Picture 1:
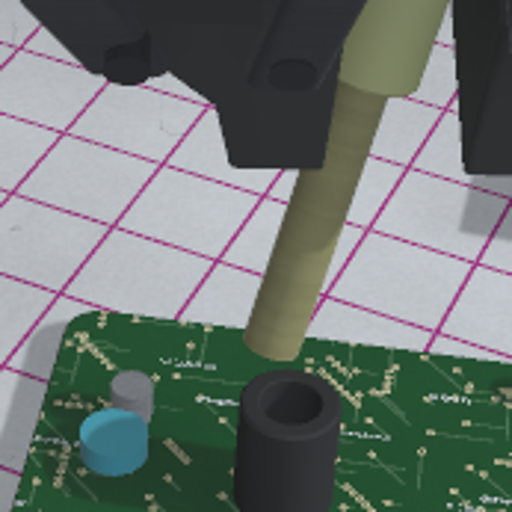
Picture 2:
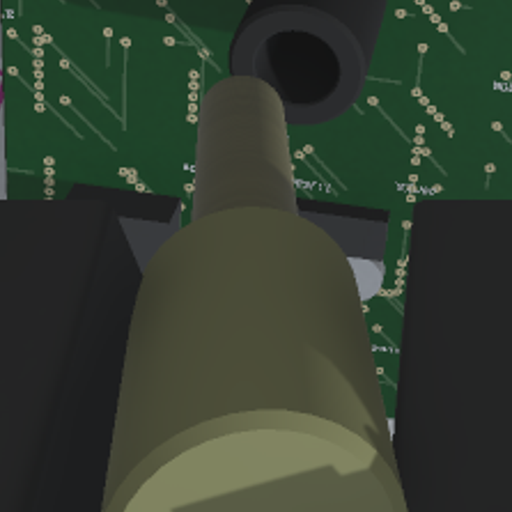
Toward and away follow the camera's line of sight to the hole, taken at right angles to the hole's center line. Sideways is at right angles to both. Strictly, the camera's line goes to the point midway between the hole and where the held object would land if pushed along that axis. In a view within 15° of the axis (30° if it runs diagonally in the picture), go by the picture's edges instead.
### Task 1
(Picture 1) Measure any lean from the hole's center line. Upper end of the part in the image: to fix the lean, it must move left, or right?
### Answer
left
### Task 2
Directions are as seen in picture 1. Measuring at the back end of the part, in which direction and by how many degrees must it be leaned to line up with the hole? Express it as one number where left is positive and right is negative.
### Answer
+13°
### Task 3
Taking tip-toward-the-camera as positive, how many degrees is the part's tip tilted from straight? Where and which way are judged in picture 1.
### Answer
14 degrees
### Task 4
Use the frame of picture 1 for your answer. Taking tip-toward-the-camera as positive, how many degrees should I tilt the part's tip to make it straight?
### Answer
-14 degrees
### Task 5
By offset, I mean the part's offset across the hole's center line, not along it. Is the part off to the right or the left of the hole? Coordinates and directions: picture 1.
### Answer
It's off to the left.
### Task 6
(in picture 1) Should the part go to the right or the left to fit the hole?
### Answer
It should go to the right.
